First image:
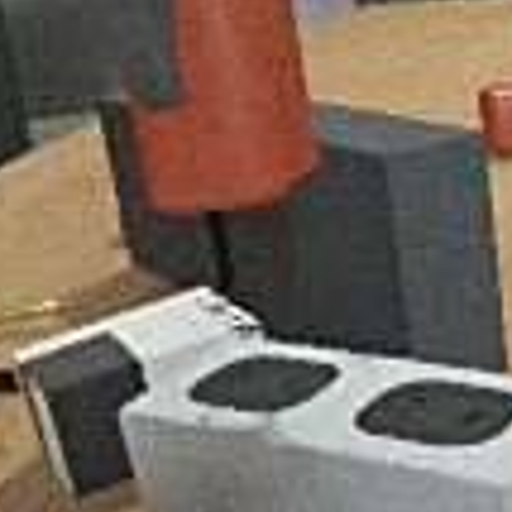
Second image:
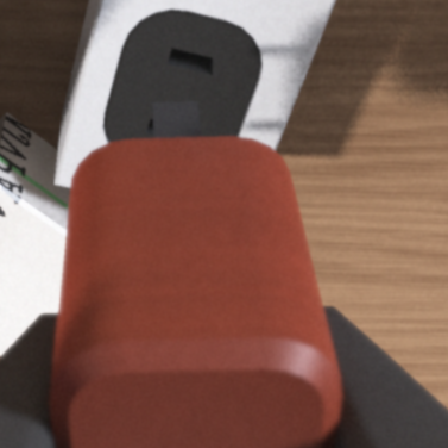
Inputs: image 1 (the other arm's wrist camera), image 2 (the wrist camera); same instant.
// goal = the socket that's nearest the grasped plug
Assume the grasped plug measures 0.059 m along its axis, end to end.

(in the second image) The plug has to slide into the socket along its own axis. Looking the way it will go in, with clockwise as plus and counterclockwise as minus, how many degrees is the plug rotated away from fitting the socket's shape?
-16°
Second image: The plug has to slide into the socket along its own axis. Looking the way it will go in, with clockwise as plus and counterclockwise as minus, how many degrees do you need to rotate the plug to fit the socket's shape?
+16°
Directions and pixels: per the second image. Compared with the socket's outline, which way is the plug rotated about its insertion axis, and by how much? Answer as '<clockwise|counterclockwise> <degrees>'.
counterclockwise 16
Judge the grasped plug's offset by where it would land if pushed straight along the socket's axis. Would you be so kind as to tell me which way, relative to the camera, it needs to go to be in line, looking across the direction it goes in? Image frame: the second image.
Away from the camera
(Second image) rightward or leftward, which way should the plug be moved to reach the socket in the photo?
rightward
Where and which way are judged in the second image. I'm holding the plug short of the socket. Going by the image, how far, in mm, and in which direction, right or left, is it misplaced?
2 mm, left
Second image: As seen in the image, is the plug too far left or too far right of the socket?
Too far left
